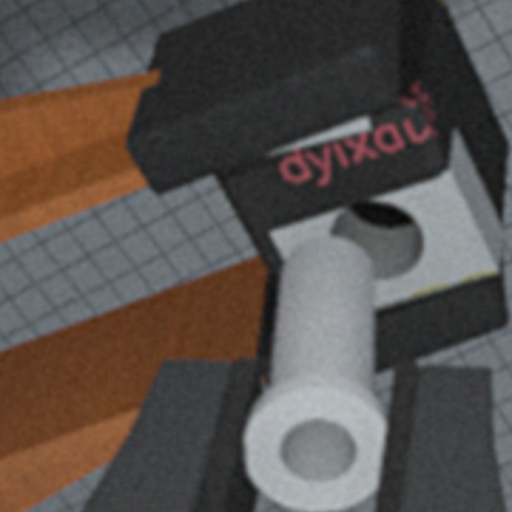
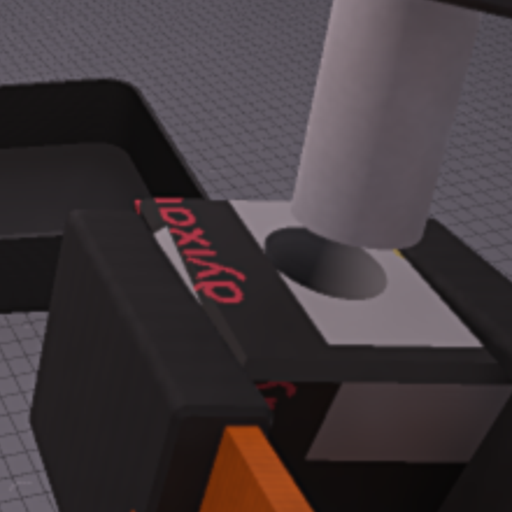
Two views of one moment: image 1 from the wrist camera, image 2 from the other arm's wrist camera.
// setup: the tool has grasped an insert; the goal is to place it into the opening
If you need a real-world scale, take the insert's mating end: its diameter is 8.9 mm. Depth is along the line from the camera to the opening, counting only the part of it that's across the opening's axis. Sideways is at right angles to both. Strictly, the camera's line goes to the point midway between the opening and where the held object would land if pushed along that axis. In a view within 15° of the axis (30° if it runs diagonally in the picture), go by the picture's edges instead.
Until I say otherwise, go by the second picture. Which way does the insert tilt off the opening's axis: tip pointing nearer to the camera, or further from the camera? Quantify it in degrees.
Nearer, 4°

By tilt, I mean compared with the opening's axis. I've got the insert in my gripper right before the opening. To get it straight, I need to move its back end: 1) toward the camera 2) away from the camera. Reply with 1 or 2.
1

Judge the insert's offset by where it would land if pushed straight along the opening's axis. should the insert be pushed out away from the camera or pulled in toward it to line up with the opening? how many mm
pushed out away from the camera, 4 mm

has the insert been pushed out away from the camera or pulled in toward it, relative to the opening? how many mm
pulled in toward the camera, 4 mm

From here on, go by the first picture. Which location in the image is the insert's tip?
(328, 276)

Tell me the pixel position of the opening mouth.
(376, 241)

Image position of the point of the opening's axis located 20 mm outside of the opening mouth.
(353, 361)

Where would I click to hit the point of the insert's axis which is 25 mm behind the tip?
(320, 417)

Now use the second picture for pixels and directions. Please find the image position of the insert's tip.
(354, 219)

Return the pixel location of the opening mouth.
(324, 261)

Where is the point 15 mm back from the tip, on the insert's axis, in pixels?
(398, 35)

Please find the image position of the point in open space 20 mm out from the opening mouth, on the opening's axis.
(414, 51)

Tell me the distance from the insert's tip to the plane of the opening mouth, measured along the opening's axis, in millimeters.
7 mm

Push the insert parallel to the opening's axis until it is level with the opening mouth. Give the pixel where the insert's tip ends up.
(324, 289)

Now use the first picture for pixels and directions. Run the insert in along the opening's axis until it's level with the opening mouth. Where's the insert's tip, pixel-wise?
(337, 237)
